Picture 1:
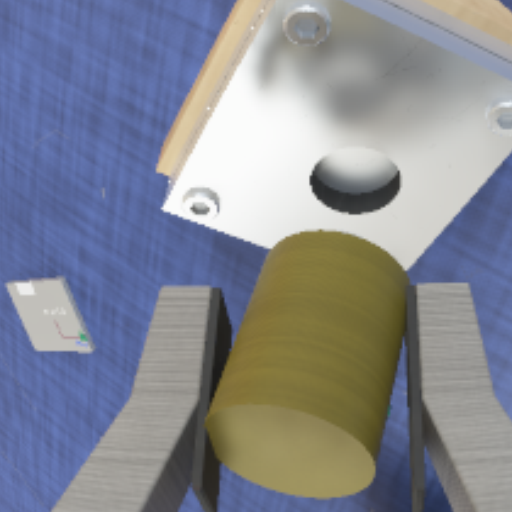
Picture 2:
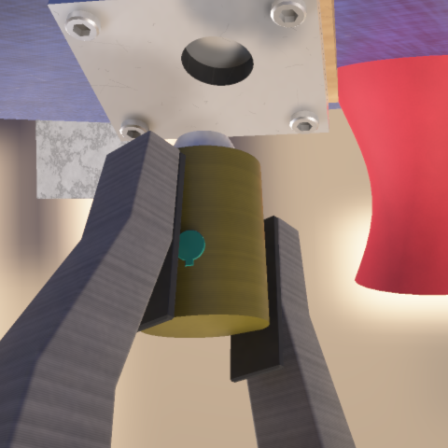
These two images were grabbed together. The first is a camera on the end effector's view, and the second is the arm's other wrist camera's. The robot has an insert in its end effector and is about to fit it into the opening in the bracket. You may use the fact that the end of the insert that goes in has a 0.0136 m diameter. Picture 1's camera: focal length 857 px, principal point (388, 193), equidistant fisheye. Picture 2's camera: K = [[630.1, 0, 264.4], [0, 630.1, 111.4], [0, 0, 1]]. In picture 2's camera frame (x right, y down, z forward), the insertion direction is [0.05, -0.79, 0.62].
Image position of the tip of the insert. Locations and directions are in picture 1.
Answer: (345, 256)
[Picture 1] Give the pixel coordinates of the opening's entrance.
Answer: (355, 181)
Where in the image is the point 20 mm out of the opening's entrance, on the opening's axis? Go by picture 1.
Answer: (355, 271)
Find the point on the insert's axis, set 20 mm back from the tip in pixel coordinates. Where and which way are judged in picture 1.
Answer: (315, 360)
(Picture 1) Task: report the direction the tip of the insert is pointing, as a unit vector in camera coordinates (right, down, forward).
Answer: [0.17, -0.66, 0.73]
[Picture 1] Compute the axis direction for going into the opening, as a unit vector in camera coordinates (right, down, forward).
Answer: [-0.02, -0.69, 0.72]
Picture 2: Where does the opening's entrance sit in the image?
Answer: (217, 62)
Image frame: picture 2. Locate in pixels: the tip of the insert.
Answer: (203, 142)
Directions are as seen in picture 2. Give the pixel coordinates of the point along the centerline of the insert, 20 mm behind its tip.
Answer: (204, 240)
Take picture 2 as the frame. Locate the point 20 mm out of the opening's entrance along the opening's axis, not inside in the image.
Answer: (207, 138)
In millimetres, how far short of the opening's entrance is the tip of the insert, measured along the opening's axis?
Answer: 19 mm
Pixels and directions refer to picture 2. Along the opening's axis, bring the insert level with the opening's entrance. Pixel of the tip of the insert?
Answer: (212, 70)
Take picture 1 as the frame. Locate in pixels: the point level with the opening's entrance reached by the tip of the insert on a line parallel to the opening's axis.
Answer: (347, 170)
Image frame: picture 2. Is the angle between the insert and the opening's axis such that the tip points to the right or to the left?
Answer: Left
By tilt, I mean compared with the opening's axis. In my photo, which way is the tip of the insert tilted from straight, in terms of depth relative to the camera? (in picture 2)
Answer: Toward the camera
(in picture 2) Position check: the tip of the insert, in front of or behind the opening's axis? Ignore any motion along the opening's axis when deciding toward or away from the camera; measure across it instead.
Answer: Behind
